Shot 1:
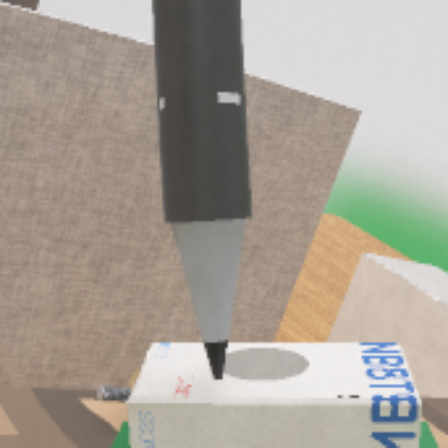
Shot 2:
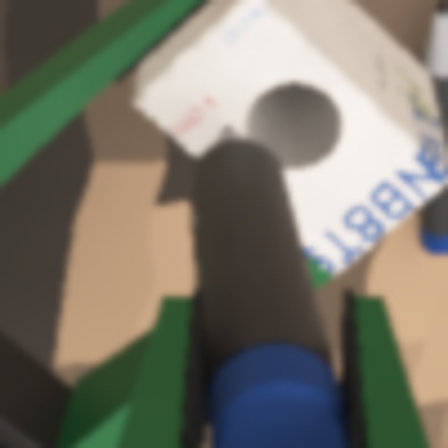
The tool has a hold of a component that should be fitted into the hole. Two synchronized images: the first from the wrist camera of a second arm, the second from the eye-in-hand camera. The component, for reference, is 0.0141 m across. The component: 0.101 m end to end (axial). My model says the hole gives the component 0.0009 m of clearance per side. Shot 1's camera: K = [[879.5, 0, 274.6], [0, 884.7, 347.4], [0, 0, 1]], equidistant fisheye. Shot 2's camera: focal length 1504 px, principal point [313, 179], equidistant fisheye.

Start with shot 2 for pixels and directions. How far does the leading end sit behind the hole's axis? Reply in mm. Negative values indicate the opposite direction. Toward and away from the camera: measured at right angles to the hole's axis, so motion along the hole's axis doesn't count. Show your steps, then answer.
Shot 2: leading end at [227, 129], hole at [294, 126]
Shot 1: leading end at [218, 378], hole at [262, 363]
Let g be the gap along the axis, d the offset away from shot 2's camera, and s the offset to the right in shot 2
s ≈ -10.5 mm
In shot 2 it looks 0.2 mm out along the axis: 0.45 g + 0.89 d + 0.04 s = 0.2
In shot 1 it looks -2.5 mm out along the axis: 0.93 g - 0.26 d + 0.24 s = -2.5
Solving: g = 0.2 mm, d = 0.6 mm
Answer: 0.6
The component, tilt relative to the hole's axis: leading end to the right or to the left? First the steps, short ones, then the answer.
Leading end at [227, 129]
50 mm back along its center line: [248, 249]
If it were straight, that would be at [218, 303]
The difference has a component of 29.6 px to the right
At about 7.75 px/mm, that's 29.6 / 7.75 = 3.8 mm
Its tail end leans asin(3.8 / 50) = 4° that way, so its leading end points to the left
Answer: left
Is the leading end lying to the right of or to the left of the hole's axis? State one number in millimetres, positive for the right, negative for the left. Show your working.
Leading end at [227, 129], hole at [294, 126]
Gap along the axis ≈ 0.3 mm
Pushed straight in, it lands at [228, 128]
Its miss has a component of 66.2 px to the left
Scale that way ≈ 6.29 px/mm
Offset = 66.2 / 6.29 = 10.5 mm
Answer: -10.5
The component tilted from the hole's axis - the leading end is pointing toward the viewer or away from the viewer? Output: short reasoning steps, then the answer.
If it were straight, the component would be seen about 27° from end-on
It's seen about 18° from end-on
Its tail end leans 27 - 18 = 9° toward the viewer, so its leading end points away from the viewer
Answer: away
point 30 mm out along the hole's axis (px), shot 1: [262, 188]
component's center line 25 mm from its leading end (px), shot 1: [208, 224]
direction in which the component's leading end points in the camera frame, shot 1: [0.05, 0.98, 0.18]
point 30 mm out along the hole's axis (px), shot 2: [296, 222]
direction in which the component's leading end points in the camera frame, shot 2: [-0.10, -0.34, 0.94]
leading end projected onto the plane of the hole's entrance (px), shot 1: [218, 380]
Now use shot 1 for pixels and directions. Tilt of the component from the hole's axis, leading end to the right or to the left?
right
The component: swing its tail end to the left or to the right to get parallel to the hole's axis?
right
